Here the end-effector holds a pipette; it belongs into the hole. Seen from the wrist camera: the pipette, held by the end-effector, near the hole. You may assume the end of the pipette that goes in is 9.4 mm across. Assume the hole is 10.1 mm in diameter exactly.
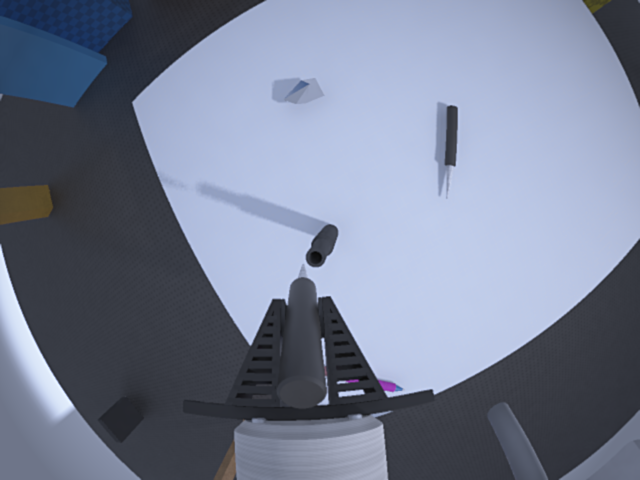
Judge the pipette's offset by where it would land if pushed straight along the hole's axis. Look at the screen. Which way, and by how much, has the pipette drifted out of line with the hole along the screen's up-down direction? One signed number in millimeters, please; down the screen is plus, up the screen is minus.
+2.9 mm
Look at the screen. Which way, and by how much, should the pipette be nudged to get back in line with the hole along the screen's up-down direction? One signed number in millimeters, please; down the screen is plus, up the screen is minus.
-2.9 mm
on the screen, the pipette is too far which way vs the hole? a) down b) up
a
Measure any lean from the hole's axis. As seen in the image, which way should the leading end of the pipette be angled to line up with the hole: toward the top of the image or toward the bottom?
bottom
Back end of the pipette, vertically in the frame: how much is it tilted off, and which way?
4°, down
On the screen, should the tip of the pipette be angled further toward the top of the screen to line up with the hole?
No
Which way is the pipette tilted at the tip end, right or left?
Left
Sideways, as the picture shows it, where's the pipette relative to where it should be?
Too far left
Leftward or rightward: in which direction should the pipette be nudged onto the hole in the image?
Rightward
